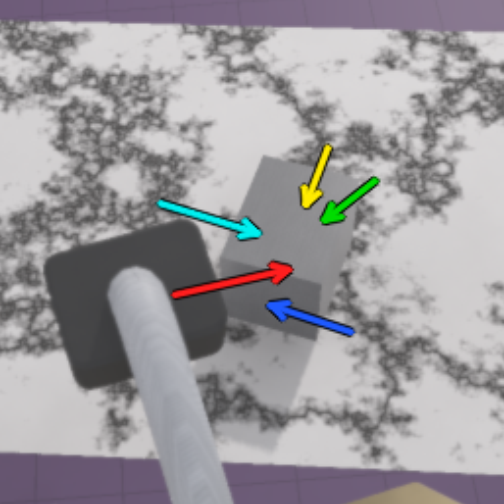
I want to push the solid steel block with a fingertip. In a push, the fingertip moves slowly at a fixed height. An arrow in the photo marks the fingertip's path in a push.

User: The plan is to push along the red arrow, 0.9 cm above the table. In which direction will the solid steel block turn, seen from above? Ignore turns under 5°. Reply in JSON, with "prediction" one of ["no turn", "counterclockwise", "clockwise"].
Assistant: {"prediction": "counterclockwise"}
